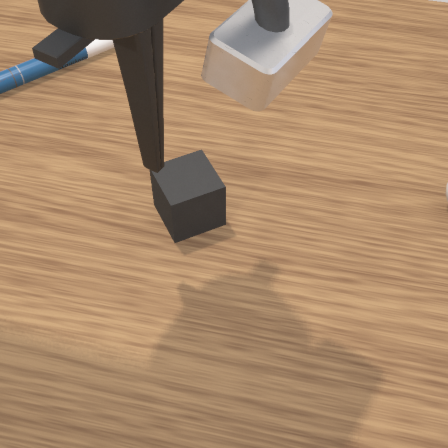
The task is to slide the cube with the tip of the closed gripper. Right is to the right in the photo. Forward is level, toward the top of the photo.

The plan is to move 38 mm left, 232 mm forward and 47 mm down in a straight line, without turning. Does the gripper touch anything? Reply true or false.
false
